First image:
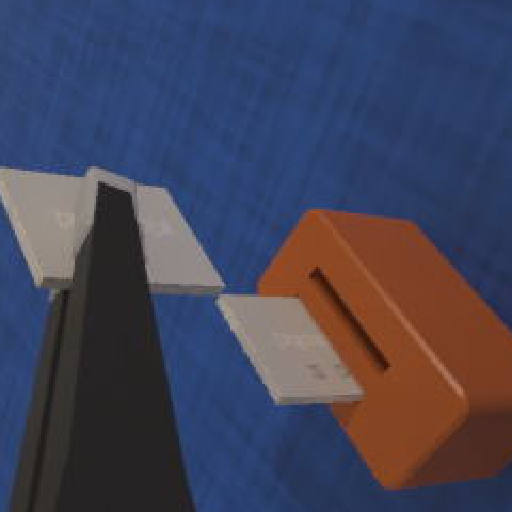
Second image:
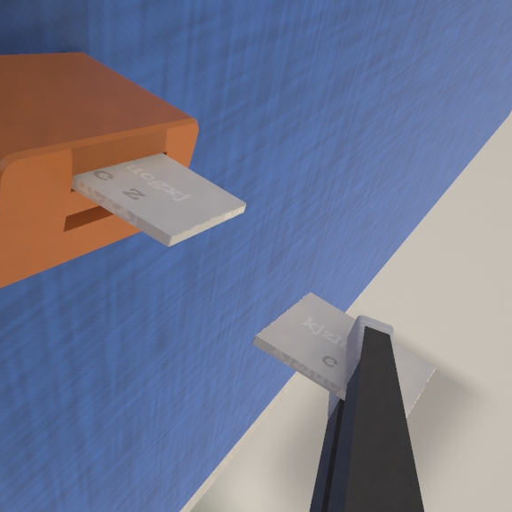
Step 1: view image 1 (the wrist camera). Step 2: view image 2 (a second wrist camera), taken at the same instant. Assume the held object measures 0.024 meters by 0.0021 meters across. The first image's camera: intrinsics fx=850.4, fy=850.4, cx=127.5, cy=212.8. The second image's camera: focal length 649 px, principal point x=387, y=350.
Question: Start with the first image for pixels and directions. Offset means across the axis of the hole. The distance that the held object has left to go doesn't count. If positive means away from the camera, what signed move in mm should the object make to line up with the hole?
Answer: -2.1 mm
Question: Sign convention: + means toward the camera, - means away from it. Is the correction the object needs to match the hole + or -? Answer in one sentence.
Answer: The correction is +.
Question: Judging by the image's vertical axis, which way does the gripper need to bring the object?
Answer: Down
